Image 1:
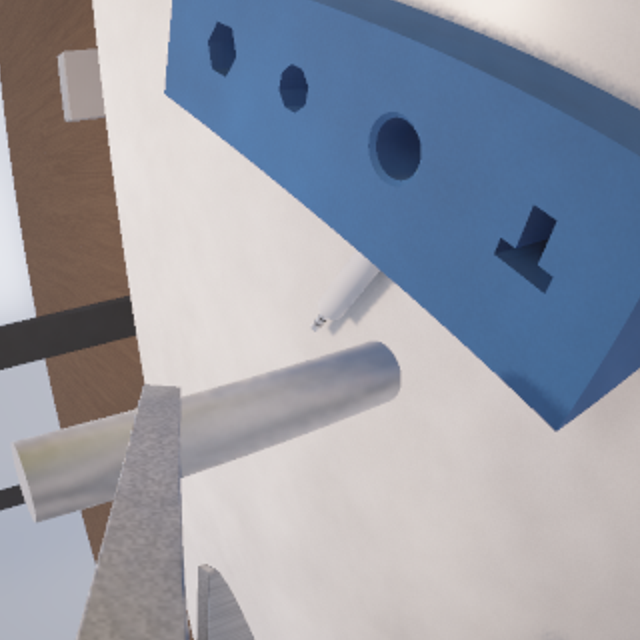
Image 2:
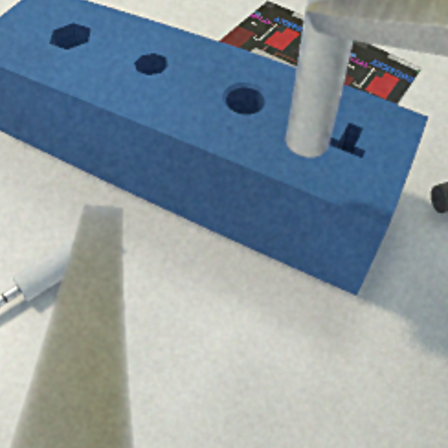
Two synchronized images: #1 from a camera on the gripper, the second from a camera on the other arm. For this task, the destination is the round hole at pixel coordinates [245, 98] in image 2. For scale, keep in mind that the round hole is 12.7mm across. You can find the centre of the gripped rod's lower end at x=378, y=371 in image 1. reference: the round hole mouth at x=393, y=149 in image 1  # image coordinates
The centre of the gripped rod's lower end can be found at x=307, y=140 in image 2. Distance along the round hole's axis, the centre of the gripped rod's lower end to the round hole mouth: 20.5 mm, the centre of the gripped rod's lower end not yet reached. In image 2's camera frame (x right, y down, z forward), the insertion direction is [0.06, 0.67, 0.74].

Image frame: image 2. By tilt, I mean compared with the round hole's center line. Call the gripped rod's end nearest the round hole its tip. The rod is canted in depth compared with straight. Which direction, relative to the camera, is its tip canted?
Toward the camera

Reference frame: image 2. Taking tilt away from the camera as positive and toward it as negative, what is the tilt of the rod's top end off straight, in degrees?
+2°
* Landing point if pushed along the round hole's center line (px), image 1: x=454, y=341
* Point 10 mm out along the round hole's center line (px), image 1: x=356, y=152
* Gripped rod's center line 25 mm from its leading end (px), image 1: x=258, y=412
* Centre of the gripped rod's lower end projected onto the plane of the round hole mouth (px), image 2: x=297, y=191
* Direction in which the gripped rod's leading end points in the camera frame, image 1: [0.87, -0.18, 0.47]

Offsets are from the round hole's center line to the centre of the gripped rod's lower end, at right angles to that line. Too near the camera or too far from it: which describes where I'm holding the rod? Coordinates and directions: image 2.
Too near the camera.

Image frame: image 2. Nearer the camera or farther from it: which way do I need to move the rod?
Farther from it.
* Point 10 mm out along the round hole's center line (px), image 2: x=247, y=74

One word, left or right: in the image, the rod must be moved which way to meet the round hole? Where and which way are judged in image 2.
left
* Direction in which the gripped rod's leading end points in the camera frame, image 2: [0.03, 0.69, 0.72]

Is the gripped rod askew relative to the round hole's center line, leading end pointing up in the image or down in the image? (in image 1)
Down
